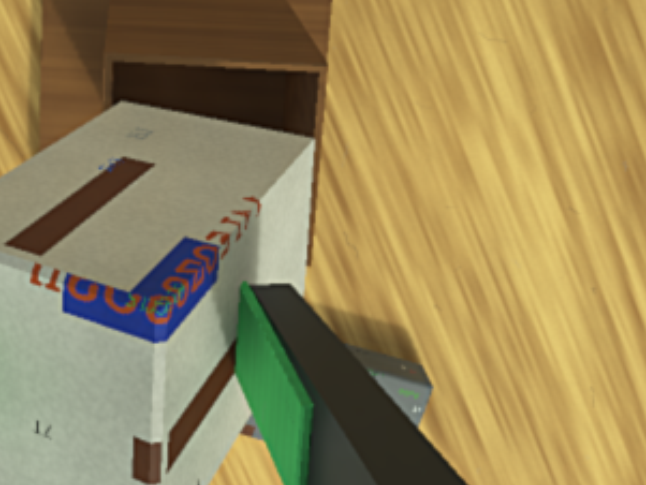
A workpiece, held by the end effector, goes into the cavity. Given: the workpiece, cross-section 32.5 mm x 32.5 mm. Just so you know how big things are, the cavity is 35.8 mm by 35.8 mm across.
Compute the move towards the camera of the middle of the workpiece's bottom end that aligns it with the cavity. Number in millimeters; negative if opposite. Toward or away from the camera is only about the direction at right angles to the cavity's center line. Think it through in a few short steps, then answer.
Tip at x=210, y=209, cavity at x=208, y=160
Gap along the axis ≈ 13.8 mm
Pushed straight in, it lands at x=204, y=175
Its miss has a component of 14.2 px further from the camera
Scale that way ≈ 5.19 px/mm
Offset = 14.2 / 5.19 = 2.7 mm
=> 2.7

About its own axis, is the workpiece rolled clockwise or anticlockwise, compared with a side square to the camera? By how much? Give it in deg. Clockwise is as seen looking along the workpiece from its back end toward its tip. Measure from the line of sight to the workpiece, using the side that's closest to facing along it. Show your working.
Across its tip, its midline runs from x=126, y=188 to x=303, y=232
Square to the camera, that would run from x=143, y=143 to x=281, y=279
So it's rolled about 36° anticlockwise
=> 36 degrees anticlockwise

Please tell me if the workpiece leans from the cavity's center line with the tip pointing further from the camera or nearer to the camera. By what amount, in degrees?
6 degrees further

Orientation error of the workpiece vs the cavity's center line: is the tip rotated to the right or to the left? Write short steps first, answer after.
Tip at x=210, y=209
50 mm back along its center line: x=69, y=352
If it were straight, that would be at x=242, y=398
The difference has a component of 165.7 px to the left
At about 8.29 px/mm, that's 165.7 / 8.29 = 20.0 mm
Its back end leans asin(20.0 / 50) = 24° that way, so its tip points to the right
=> right

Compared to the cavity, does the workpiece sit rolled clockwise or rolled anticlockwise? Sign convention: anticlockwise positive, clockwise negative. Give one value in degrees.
1
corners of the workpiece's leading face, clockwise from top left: x=129, y=106, x=309, y=141, x=297, y=320, x=124, y=268
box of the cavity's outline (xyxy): [105, 61, 319, 260]
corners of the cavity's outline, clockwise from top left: x=111, y=61, x=319, y=72, x=304, y=260, x=105, y=243
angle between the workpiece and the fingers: 34 degrees
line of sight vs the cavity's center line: 23 degrees
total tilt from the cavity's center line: 24 degrees
